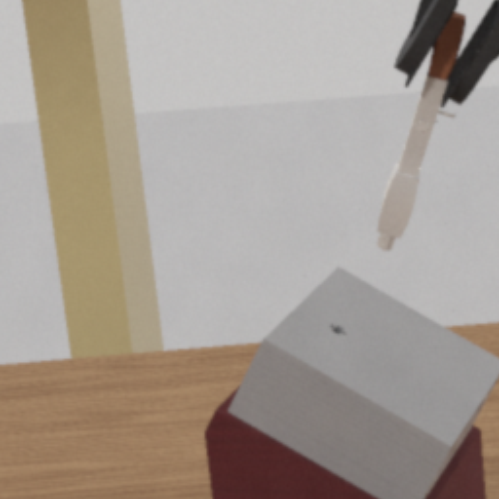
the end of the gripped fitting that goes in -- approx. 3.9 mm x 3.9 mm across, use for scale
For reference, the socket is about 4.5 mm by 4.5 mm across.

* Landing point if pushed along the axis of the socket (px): (340, 333)
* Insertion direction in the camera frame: [-0.46, 0.82, 0.34]
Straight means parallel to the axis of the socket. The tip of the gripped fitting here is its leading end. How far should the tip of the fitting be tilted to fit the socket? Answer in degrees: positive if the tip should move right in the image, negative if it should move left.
-9.1°
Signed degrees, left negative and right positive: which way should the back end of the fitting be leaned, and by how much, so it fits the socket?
+9.1°
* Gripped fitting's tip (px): (383, 248)
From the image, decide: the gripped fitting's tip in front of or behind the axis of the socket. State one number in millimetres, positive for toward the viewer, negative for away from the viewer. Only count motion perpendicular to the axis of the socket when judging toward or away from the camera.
1
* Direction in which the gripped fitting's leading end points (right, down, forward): [-0.31, 0.89, 0.33]
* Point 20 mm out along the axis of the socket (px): (371, 264)
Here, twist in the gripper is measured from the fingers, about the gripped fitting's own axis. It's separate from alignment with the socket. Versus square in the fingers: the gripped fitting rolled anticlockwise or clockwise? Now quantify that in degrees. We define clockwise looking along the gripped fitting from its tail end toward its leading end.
Can't tell exactly from this view: somewhere between 40.0° clockwise and 17.0° anticlockwise. A closer look or another angle would help.
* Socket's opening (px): (338, 329)
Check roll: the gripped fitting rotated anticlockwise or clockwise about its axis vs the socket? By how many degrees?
Unclear from this view: somewhere between 14.0° clockwise and 42.0° anticlockwise. A closer look or another angle would help.
